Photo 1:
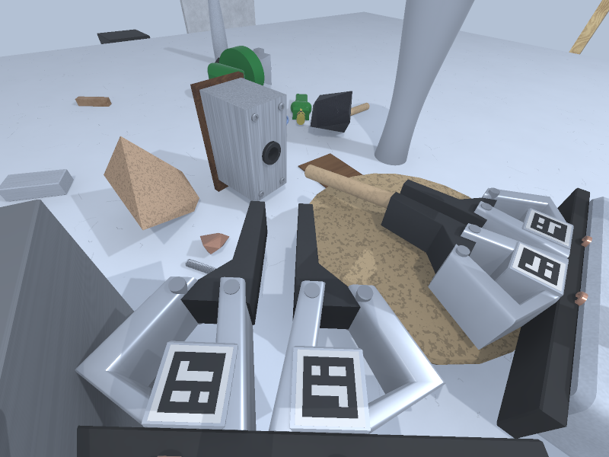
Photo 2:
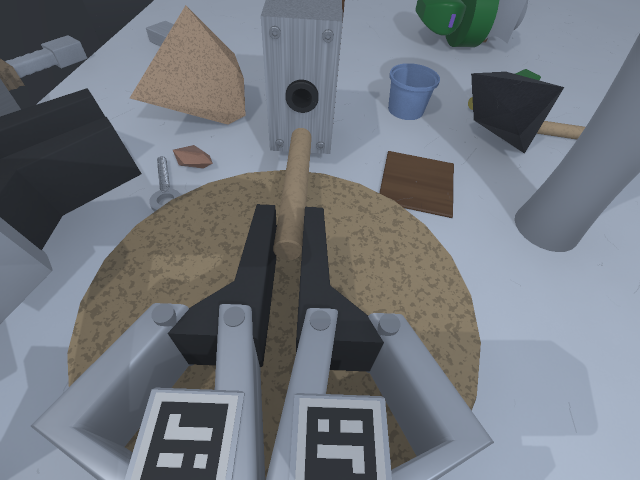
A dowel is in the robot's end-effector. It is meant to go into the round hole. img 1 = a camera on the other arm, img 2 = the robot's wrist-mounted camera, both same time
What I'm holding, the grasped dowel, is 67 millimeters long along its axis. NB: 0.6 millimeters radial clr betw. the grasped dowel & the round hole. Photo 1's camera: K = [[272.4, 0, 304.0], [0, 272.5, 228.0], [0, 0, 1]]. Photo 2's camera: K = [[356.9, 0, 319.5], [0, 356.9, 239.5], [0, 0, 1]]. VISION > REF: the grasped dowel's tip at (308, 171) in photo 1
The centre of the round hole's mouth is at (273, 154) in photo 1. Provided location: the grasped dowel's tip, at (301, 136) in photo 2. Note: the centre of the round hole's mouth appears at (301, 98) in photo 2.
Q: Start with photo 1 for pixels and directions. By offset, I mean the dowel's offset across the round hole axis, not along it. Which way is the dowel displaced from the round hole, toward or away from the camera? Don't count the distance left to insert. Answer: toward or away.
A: away
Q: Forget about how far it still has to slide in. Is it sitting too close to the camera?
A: No
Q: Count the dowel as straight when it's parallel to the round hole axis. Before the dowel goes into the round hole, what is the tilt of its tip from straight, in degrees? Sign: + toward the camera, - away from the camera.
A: -5°
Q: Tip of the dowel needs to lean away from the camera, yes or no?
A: No
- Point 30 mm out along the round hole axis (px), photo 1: (308, 172)
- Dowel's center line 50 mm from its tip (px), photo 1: (382, 198)
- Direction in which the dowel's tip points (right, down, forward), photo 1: [-0.77, -0.39, 0.51]
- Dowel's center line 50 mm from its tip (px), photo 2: (292, 213)
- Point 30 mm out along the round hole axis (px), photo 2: (298, 137)
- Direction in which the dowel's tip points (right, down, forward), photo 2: [0.02, -0.70, 0.72]
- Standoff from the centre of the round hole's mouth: 28.6 mm
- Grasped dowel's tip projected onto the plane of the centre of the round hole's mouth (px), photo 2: (304, 99)
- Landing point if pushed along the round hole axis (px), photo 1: (274, 154)
